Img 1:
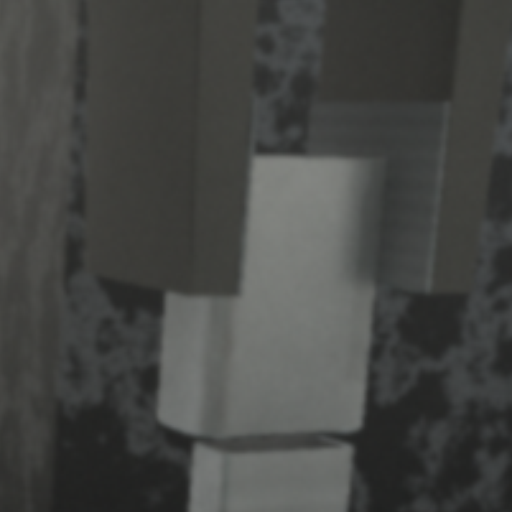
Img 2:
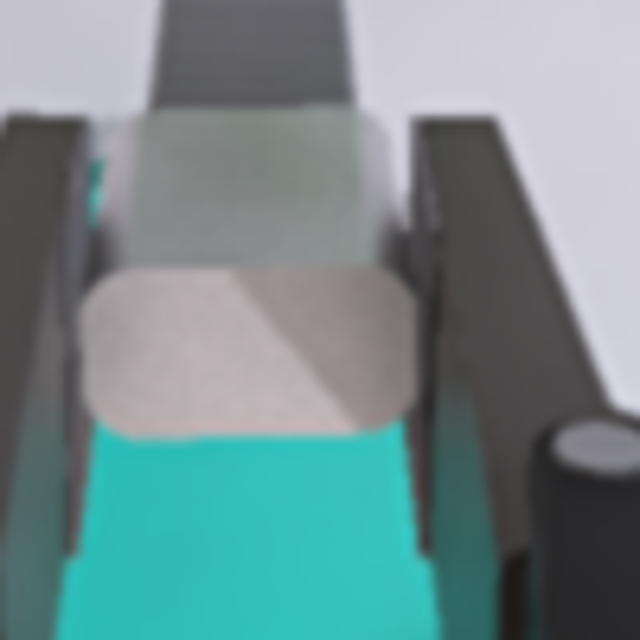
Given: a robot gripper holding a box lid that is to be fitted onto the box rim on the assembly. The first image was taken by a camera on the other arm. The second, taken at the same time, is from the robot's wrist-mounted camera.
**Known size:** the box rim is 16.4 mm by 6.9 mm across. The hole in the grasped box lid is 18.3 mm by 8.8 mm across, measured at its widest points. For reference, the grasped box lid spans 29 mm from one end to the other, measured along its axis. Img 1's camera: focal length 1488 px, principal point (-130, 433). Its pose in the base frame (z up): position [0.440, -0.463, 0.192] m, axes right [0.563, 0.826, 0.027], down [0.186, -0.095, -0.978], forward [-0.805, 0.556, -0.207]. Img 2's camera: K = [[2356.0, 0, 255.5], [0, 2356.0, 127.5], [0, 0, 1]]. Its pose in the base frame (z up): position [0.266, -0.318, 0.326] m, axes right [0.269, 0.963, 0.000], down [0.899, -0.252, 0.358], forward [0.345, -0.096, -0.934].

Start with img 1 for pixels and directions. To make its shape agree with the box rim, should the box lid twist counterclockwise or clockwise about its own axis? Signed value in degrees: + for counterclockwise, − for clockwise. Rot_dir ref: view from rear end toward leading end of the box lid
-2

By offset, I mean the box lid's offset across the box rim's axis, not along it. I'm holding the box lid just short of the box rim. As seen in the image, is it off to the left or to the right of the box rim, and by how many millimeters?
To the left, 2 mm

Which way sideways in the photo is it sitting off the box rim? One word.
left

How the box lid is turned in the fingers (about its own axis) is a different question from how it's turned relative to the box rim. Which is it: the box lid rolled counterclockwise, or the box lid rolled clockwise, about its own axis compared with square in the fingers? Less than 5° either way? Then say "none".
none

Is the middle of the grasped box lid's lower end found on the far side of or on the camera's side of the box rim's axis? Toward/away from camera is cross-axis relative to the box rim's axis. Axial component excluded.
Far side

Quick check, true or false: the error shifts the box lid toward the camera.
False

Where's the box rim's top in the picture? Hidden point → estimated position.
(273, 444)

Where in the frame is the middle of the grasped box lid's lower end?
(258, 424)

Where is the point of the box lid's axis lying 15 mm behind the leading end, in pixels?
(270, 288)

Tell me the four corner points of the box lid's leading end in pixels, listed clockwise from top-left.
(145, 417), (307, 409), (374, 430), (204, 440)

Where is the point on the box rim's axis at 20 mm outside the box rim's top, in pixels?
(289, 261)

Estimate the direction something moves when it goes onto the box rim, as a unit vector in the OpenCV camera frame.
[-0.03, 0.98, 0.21]

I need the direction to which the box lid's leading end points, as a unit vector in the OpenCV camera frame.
[-0.03, 0.98, 0.21]

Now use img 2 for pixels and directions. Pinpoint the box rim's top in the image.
(252, 207)

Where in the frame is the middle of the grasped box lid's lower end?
(250, 181)

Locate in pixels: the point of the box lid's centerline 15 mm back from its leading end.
(249, 262)

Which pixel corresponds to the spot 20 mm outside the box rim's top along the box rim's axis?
(252, 320)

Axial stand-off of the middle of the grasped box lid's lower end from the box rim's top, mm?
2 mm

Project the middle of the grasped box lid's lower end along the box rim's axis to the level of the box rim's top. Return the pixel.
(250, 172)

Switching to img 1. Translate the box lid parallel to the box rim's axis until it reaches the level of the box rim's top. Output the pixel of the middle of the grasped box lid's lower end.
(257, 439)
